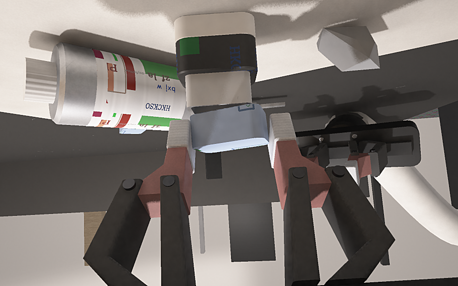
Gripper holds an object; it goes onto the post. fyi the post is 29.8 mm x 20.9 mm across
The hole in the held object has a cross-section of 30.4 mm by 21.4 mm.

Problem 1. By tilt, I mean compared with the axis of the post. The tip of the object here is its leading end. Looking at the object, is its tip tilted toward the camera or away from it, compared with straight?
away

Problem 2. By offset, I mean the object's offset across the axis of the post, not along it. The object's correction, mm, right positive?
-4.0 mm

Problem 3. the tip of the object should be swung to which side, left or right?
right
